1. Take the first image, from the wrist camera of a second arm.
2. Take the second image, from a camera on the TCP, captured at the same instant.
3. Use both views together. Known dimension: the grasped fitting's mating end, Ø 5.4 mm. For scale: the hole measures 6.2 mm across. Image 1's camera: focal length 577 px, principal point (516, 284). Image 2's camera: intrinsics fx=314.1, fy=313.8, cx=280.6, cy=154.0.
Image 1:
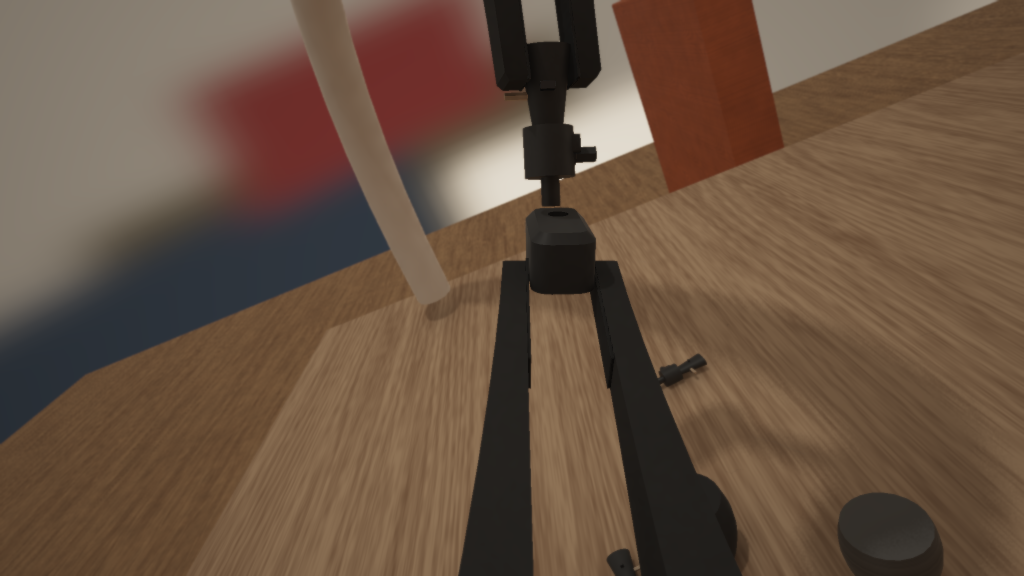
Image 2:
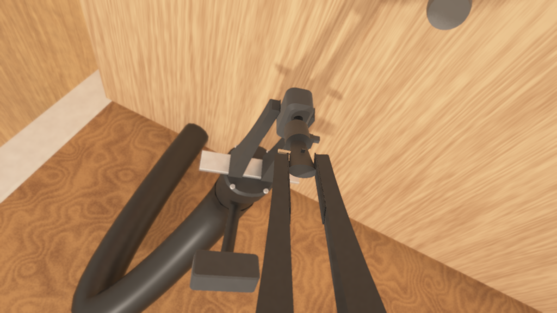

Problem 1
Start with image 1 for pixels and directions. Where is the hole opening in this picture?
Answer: (557, 214)
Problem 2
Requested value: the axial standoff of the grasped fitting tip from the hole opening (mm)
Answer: 2.5
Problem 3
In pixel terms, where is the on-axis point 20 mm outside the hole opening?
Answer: (558, 143)
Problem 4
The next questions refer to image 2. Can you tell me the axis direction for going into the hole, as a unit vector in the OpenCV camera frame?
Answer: [-0.01, -0.81, 0.58]
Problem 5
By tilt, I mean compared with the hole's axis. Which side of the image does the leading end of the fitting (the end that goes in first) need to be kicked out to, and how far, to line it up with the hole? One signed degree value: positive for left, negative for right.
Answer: -3°
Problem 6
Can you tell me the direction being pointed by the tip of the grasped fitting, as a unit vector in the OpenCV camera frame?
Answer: [-0.05, -0.64, 0.77]
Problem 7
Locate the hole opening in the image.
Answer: (298, 119)
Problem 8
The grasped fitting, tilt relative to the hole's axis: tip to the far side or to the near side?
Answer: Far side
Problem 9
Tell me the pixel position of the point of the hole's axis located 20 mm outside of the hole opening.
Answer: (299, 145)
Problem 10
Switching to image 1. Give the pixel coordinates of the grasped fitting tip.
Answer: (551, 206)
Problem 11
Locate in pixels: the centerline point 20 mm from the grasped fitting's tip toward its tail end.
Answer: (548, 135)
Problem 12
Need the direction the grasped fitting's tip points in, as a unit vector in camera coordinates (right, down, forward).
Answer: [0.05, 0.99, 0.10]
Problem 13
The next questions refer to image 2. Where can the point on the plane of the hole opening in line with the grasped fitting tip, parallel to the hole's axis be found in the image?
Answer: (294, 119)
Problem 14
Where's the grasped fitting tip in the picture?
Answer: (294, 122)
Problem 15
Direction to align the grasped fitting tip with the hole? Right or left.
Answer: Right
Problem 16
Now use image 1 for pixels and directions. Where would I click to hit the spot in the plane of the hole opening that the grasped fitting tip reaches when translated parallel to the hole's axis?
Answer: (551, 214)
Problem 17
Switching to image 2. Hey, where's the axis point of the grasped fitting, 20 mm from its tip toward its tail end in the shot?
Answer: (297, 142)
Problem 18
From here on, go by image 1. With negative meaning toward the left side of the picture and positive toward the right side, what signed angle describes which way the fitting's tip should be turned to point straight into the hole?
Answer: -3°
